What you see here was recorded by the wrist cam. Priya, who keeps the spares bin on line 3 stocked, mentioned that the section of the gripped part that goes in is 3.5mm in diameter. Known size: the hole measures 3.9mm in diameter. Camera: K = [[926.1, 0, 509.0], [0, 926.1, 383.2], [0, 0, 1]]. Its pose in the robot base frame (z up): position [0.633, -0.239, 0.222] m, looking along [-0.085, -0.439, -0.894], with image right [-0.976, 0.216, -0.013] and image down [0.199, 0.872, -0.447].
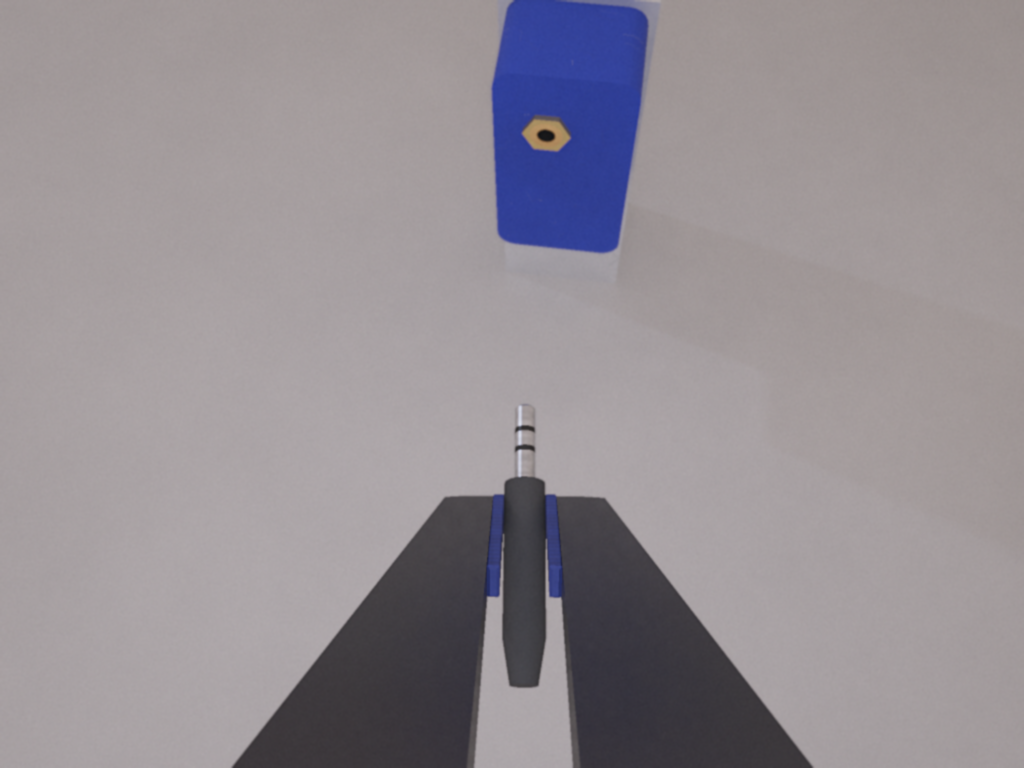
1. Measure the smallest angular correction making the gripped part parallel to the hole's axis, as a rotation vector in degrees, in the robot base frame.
[0, 0, -7]
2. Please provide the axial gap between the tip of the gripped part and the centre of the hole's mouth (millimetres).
60.0
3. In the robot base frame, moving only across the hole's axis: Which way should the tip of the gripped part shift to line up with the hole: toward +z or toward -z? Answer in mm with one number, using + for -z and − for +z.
-0.2
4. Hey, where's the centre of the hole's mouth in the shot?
(546, 135)
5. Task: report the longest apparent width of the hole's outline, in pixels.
19
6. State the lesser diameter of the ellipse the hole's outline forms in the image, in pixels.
13
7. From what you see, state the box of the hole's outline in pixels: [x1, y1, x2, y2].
[536, 128, 555, 142]
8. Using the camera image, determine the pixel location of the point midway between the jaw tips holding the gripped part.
(524, 506)
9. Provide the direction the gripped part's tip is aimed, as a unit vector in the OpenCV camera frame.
[0.01, -0.89, 0.45]
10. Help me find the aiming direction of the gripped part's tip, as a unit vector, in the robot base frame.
[-0.23, -0.97, 0.00]
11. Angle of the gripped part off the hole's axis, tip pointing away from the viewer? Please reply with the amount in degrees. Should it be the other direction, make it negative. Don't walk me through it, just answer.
0.7
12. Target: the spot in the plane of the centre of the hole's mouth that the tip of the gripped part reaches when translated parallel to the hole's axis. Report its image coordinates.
(564, 137)
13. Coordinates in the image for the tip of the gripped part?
(525, 406)
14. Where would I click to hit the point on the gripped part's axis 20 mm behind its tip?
(524, 518)
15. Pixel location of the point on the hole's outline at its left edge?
(536, 134)
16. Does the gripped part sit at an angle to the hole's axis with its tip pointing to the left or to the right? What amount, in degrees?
7.2° left
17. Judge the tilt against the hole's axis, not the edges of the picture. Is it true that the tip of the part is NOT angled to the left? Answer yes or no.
no
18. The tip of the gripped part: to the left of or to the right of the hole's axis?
right
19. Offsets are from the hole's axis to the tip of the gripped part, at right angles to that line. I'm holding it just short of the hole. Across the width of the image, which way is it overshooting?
To the right.
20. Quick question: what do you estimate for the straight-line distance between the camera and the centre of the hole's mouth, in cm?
19.2 cm
